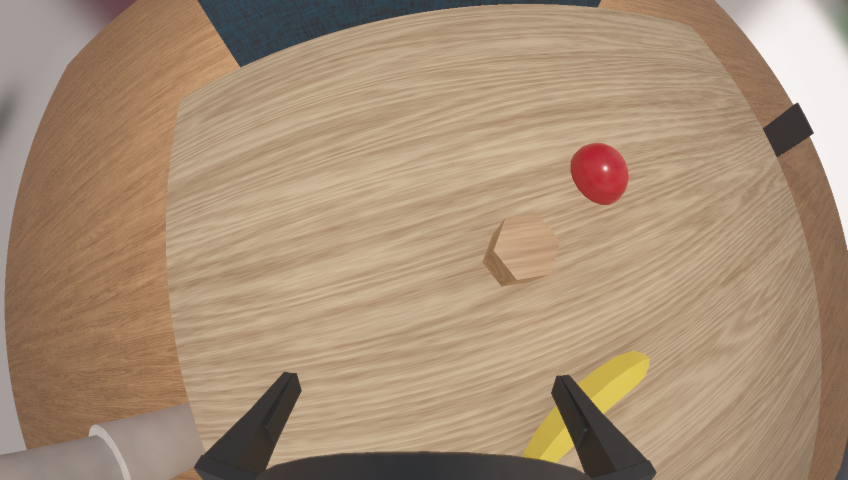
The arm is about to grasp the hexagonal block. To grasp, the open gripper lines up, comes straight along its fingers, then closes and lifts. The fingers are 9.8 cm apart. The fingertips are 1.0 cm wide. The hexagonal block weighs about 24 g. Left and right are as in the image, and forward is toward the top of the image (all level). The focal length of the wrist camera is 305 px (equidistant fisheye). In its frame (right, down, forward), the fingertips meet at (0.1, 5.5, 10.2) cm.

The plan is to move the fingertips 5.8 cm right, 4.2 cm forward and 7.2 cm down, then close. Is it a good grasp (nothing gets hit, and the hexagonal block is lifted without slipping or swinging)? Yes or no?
No

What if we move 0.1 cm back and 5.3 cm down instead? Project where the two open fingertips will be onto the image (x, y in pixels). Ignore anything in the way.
(337, 364) and (515, 366)

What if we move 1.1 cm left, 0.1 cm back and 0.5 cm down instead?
(280, 377) and (523, 386)

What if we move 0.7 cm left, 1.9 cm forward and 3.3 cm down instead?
(313, 330) and (514, 333)

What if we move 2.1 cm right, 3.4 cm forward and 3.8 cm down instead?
(369, 302) and (559, 300)
